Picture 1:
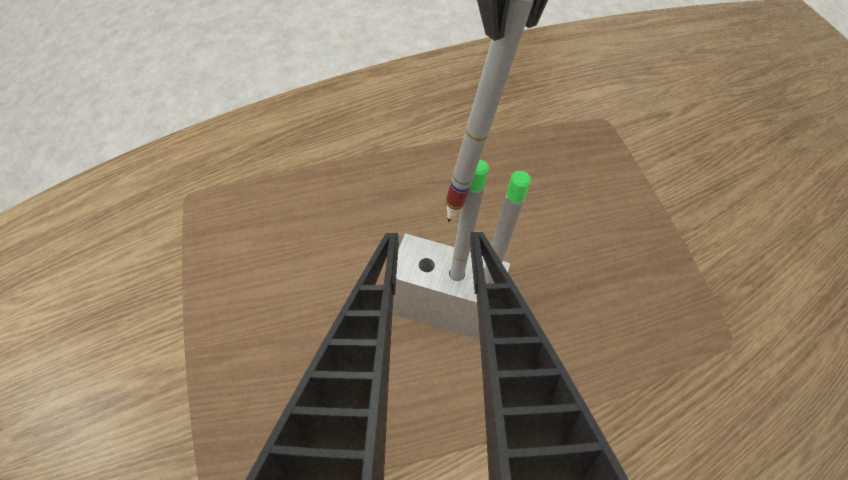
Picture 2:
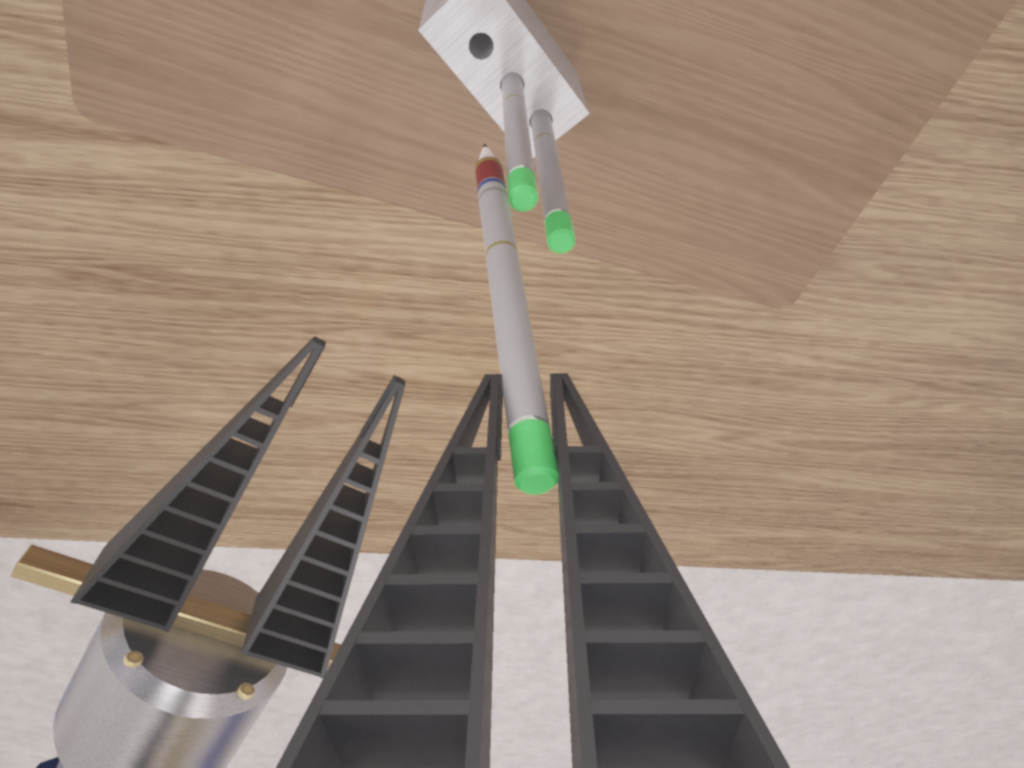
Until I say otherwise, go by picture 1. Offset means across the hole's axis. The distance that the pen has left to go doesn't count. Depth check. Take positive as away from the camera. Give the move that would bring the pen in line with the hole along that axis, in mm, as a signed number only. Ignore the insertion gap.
+9

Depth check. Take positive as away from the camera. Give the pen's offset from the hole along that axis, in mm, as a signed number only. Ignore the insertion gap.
-9

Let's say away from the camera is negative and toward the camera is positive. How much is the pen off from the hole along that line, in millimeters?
+9 mm

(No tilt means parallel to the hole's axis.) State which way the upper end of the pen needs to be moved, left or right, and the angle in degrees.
Left, 5 degrees

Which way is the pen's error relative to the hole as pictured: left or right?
Right

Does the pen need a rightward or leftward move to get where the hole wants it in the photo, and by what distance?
Leftward, 9 mm

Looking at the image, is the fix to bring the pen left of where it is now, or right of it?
The fix is to bring it left.
